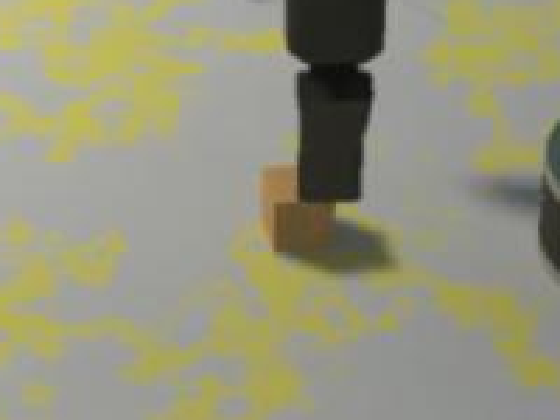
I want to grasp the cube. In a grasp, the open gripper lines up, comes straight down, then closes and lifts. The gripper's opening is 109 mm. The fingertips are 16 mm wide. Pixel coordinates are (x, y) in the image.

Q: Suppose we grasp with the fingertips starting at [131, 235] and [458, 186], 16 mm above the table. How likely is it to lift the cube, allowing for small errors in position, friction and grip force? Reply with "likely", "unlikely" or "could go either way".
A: likely
